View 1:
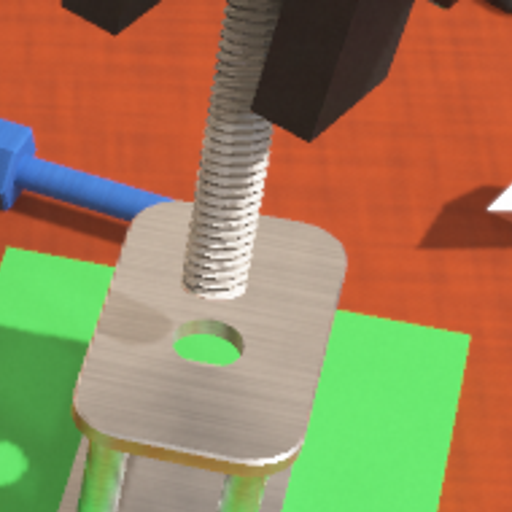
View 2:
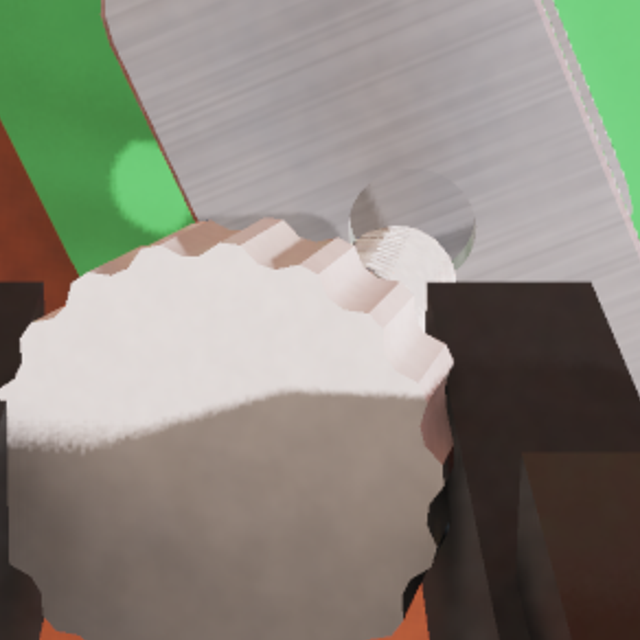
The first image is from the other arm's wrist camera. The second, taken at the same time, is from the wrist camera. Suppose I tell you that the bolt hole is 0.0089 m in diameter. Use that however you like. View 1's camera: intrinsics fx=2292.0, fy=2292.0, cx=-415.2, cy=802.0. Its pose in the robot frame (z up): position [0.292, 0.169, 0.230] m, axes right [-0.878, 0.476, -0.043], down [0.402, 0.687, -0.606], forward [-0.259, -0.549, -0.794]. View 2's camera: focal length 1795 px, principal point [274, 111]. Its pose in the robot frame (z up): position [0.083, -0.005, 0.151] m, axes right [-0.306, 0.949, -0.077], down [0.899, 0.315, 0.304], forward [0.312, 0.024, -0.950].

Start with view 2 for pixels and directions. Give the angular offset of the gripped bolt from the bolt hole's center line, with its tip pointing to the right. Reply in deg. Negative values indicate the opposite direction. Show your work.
Tip at [398, 284]
30 mm back along its center line: [294, 389]
If it were straight, that would be at [391, 525]
The difference has a component of 99.3 px to the left
At about 20.42 px/mm, that's 99.3 / 20.42 = 4.9 mm
Its back end leans asin(4.9 / 30) = 9° that way, so its tip points to the right
=> 9
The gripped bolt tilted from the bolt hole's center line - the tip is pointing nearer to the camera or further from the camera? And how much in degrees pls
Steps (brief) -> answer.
Tip at [398, 284]
30 mm back along its center line: [294, 389]
If it were straight, that would be at [391, 525]
The difference has a component of 121.3 px nearer to the camera
At about 18.24 px/mm, that's 121.3 / 18.24 = 6.7 mm
Its back end leans asin(6.7 / 30) = 13° that way, so its tip points further from the camera
=> further, 13°
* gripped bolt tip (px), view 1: [212, 287]
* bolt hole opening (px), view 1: [208, 342]
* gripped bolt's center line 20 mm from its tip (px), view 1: [239, 127]
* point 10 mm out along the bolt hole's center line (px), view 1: [222, 279]
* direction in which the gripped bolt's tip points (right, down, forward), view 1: [0.01, 0.80, 0.60]
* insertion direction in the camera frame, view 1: [0.04, 0.61, 0.79]
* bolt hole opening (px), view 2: [411, 228]
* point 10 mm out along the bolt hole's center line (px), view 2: [411, 285]
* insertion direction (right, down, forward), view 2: [0.08, -0.30, 0.95]
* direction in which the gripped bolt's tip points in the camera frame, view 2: [0.24, -0.08, 0.97]
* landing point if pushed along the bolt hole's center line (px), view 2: [399, 235]
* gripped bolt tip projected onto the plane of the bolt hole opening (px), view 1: [200, 342]
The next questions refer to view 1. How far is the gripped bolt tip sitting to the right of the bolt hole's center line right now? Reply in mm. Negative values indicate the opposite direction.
-1.0
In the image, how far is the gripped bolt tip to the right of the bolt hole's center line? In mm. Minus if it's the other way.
-1.0
